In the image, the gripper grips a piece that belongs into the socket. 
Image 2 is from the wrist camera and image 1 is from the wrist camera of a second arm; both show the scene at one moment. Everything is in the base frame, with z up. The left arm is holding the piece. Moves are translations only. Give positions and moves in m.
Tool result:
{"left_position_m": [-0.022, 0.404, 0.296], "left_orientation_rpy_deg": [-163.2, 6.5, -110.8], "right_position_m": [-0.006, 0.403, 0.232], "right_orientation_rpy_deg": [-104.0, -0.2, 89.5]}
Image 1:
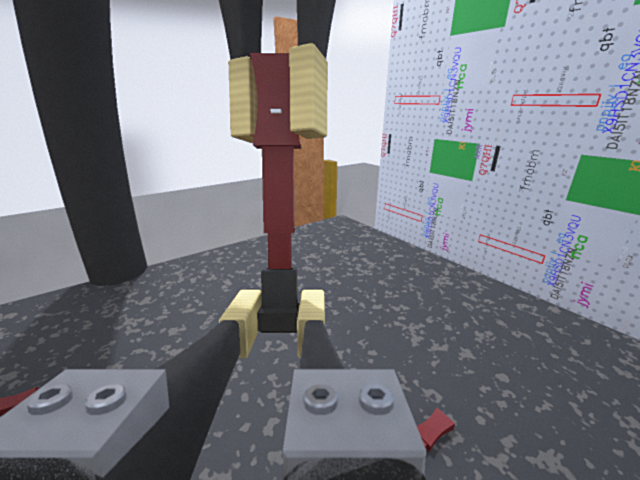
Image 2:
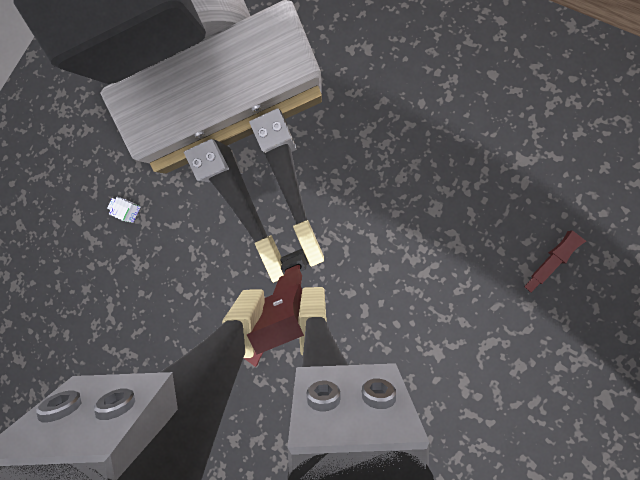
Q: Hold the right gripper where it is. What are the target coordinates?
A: [-0.006, 0.403, 0.232]
